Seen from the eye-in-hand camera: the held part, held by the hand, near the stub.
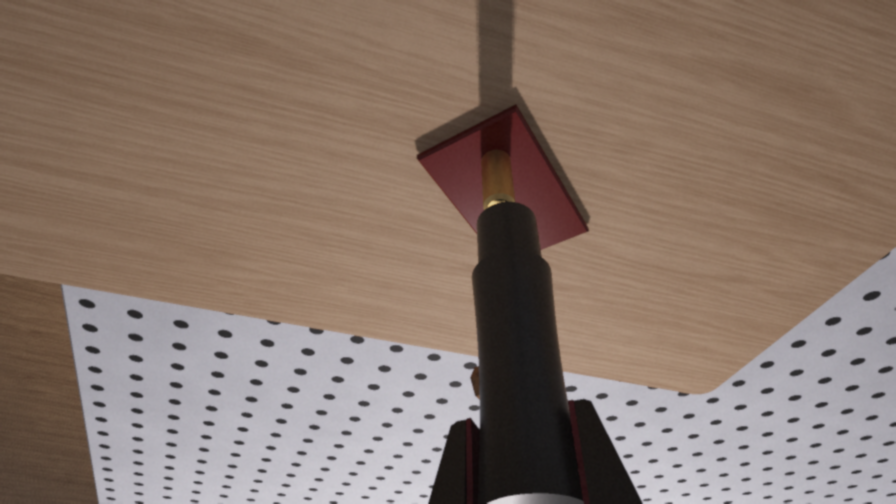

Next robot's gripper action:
Move the held part 1.8 mm left and 0.7 mm closer to the camera. Then guide it straight on.
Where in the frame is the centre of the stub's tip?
(499, 208)
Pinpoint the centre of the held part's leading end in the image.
(506, 223)
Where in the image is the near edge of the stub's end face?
(498, 199)
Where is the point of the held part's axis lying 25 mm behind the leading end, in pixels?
(511, 279)
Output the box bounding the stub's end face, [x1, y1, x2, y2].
[487, 199, 511, 217]
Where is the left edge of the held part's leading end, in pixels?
(476, 226)
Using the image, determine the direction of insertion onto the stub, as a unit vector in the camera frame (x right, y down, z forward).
[0.00, -0.71, 0.70]
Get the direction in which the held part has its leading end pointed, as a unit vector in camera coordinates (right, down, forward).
[0.00, -0.72, 0.70]
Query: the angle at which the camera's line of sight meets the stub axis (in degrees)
41
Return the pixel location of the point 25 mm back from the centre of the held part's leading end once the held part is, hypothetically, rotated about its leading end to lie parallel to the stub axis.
(511, 279)
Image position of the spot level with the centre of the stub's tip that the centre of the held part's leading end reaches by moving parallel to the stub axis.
(505, 209)
